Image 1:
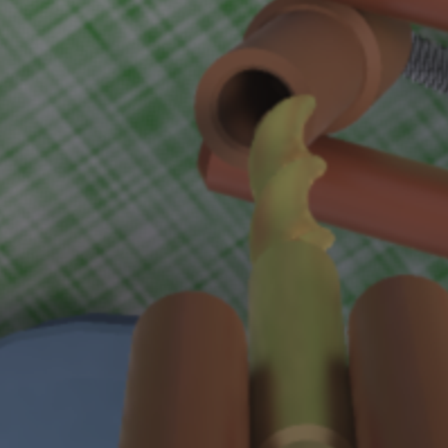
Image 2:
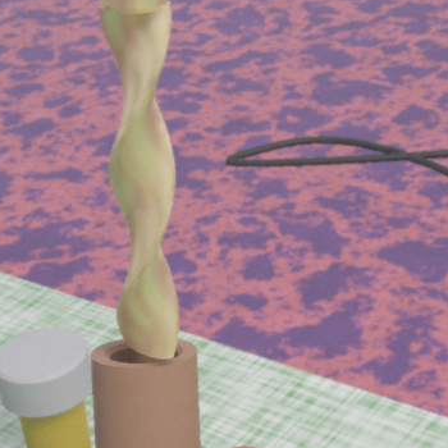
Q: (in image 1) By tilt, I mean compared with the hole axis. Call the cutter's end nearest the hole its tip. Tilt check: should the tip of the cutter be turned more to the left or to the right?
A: right
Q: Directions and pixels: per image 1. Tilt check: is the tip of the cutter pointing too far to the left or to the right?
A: left
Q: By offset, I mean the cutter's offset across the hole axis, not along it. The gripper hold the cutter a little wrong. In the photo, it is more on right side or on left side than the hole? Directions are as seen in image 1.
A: Right side
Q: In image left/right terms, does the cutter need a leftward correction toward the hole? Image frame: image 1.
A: Yes
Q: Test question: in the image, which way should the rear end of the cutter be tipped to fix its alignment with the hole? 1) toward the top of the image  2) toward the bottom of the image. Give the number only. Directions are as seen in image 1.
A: 1
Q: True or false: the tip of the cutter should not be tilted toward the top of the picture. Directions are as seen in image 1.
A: True
